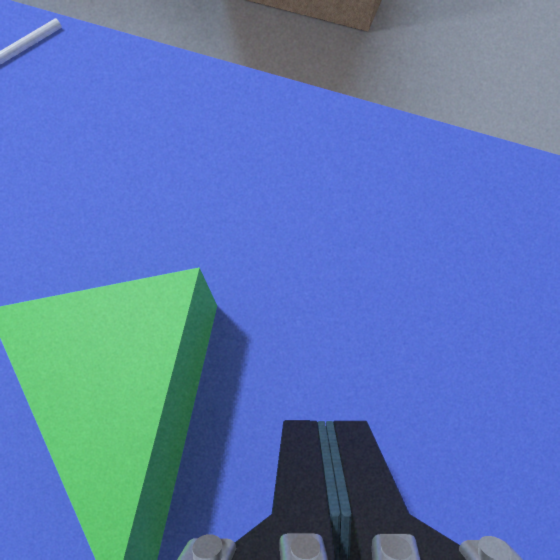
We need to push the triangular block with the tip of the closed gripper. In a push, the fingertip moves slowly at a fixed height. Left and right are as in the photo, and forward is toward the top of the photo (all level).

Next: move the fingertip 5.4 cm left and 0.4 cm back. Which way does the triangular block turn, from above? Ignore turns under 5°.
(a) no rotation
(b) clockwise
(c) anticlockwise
b

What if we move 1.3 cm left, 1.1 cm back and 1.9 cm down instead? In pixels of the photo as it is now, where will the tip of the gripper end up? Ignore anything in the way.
(273, 487)

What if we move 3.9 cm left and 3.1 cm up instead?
(128, 446)
